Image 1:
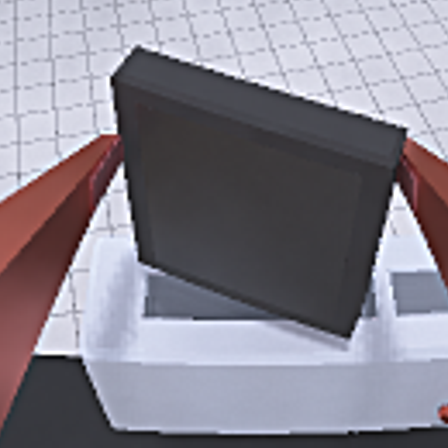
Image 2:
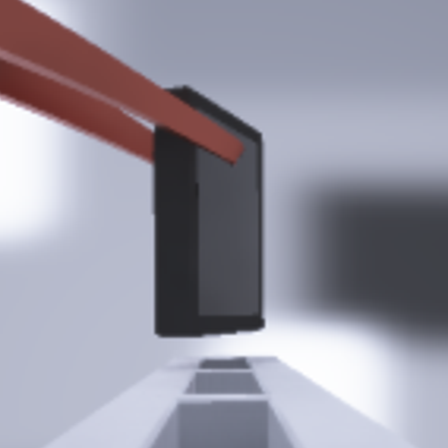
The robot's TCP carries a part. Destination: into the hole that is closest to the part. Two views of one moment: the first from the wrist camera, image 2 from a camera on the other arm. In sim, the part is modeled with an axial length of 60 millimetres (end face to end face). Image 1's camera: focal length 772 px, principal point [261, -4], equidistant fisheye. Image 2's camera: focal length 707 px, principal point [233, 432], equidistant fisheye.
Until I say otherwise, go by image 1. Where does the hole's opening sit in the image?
[260, 296]
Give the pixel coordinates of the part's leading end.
[249, 288]
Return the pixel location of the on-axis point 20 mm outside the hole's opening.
[261, 248]
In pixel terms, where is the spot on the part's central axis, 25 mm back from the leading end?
[251, 223]
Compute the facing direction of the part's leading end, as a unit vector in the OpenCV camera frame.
[-0.03, 0.79, 0.61]
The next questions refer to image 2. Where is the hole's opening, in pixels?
[224, 362]
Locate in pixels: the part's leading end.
[215, 334]
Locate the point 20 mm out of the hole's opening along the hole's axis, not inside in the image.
[223, 284]
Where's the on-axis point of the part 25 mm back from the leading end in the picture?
[215, 239]
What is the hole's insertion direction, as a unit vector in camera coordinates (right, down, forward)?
[0.01, 0.99, 0.15]
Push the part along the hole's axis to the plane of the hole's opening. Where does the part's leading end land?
[216, 361]
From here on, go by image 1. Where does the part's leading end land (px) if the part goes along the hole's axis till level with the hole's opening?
[249, 304]
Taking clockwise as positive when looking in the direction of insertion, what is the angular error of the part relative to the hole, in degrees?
23°
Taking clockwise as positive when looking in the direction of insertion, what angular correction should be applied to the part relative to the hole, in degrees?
-23°
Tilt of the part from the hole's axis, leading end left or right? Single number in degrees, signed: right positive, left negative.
-1
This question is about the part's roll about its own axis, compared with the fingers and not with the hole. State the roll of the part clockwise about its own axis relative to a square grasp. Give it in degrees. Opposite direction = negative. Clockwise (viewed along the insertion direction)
23
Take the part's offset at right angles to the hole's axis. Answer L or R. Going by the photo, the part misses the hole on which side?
L
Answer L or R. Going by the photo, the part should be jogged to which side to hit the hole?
R
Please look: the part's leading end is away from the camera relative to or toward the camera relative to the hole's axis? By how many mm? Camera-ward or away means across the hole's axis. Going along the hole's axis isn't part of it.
2 mm toward
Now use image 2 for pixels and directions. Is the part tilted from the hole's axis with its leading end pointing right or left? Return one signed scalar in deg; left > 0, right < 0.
0
